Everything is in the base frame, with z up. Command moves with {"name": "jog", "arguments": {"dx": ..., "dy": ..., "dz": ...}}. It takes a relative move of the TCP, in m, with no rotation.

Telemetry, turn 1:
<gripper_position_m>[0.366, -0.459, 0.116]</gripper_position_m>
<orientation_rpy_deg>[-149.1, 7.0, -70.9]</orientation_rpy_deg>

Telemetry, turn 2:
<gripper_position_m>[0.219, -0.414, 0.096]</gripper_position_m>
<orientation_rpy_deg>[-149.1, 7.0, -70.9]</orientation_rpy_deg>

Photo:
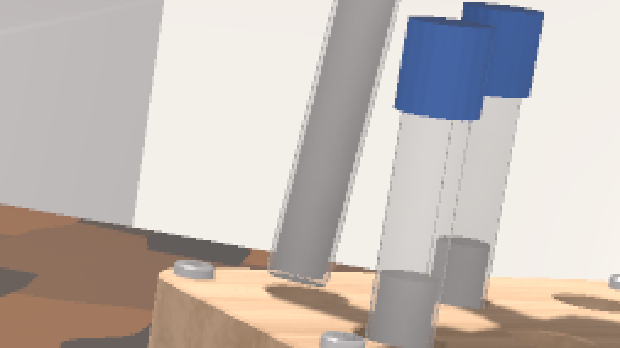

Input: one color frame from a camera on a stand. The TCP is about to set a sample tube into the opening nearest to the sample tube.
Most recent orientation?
[-149.1, 7.0, -70.9]
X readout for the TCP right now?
0.219
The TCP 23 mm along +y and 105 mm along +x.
{"name": "jog", "arguments": {"dx": 0.105, "dy": 0.023, "dz": 0.000}}
